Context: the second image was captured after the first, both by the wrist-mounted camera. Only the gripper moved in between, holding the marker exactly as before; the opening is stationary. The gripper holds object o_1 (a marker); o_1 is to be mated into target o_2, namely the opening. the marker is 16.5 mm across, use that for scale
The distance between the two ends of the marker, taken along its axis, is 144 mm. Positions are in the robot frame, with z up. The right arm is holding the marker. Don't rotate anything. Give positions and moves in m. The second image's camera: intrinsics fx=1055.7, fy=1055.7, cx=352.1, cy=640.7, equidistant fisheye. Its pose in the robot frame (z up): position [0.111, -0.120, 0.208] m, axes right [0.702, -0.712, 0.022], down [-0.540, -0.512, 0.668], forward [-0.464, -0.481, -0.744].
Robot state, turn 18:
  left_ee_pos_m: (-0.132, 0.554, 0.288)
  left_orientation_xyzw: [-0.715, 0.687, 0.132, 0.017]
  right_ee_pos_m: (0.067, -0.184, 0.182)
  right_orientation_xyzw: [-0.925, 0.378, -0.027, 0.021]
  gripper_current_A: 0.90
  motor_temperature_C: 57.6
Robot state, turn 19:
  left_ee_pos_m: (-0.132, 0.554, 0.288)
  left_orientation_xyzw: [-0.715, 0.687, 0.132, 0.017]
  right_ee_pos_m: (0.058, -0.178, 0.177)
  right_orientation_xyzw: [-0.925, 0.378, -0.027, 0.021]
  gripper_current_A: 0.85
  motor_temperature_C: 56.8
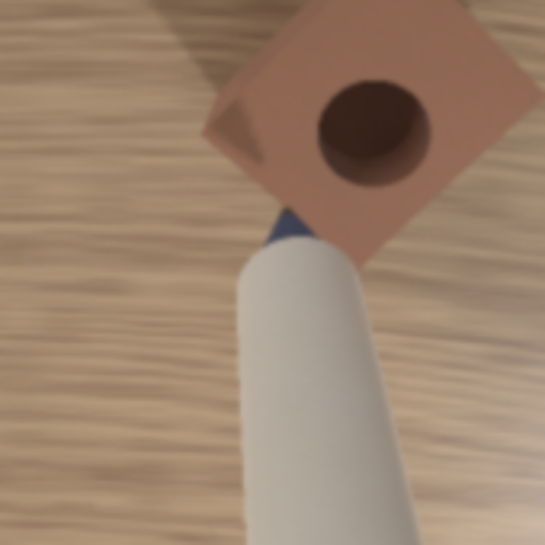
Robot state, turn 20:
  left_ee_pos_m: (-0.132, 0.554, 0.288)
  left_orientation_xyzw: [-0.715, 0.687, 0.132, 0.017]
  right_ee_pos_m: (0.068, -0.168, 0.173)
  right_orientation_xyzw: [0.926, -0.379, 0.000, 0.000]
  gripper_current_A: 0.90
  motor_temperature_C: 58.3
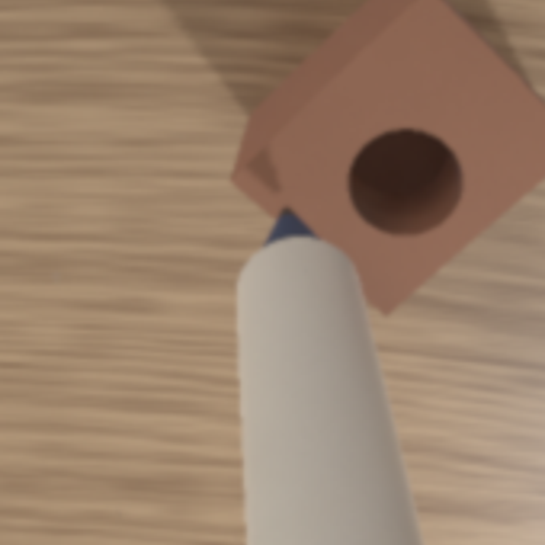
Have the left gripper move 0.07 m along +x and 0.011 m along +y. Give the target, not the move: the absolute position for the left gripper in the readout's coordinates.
(-0.062, 0.565, 0.288)
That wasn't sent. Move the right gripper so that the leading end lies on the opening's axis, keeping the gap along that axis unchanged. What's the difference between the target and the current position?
(0.016, -0.011, 0.000)
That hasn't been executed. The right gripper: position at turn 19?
(0.058, -0.178, 0.177)
